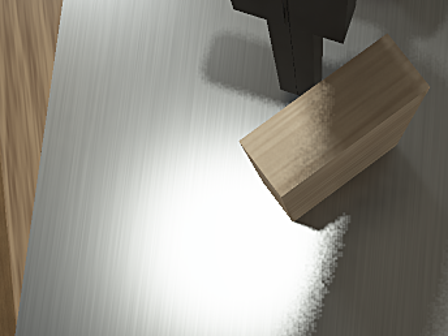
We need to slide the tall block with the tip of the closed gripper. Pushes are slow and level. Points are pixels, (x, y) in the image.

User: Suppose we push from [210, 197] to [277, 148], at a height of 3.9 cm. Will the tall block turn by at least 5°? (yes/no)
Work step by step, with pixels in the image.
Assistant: In the image, it goes mostly right.
The center of mass is at [332, 143].
The push's line passes above the center of mass.
Pushing right, above the center of mass, turns it clockwise.
Answer: yes
